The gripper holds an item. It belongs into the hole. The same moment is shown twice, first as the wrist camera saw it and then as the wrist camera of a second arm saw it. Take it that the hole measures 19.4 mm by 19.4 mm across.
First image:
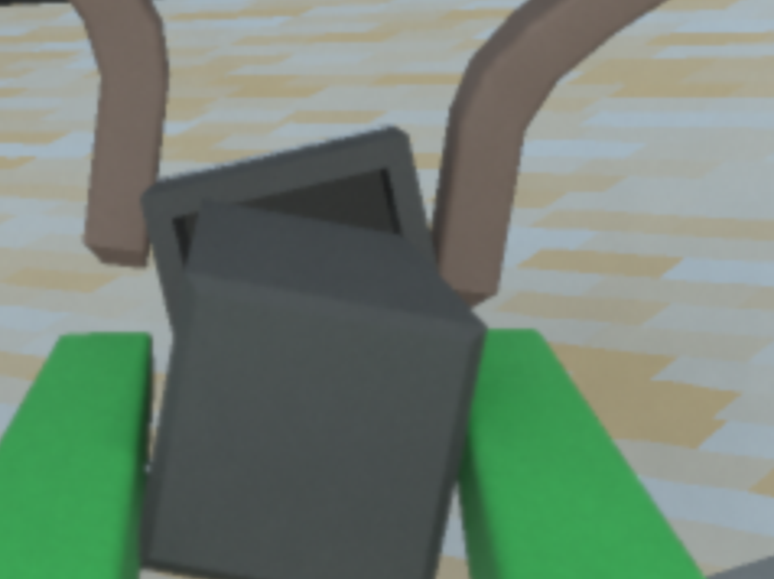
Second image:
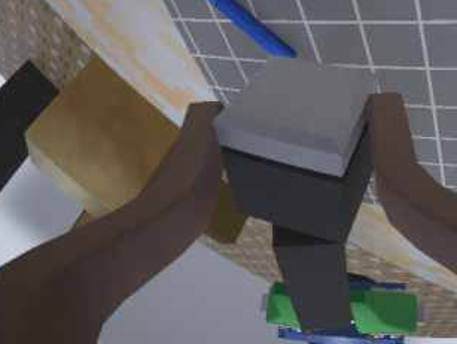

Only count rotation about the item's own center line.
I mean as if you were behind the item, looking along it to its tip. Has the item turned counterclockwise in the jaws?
No
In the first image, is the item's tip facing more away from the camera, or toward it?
Away
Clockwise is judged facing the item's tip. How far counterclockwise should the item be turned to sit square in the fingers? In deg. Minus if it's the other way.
-11
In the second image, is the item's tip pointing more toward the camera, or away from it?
Toward
